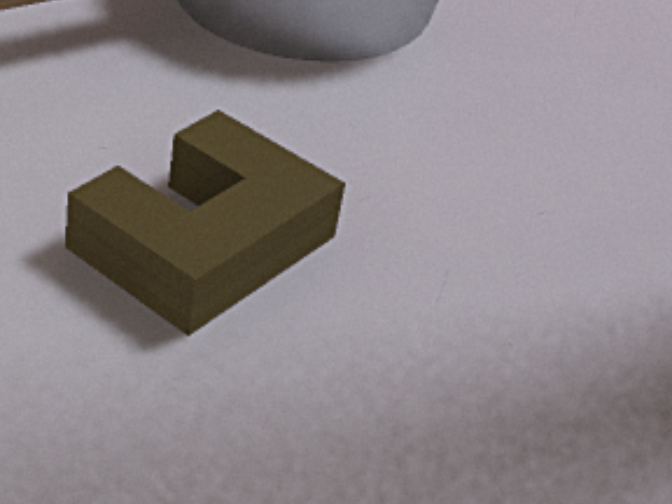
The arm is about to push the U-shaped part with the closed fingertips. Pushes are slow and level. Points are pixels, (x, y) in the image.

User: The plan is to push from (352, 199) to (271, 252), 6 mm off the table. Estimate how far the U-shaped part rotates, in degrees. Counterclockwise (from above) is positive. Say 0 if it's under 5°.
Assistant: -25
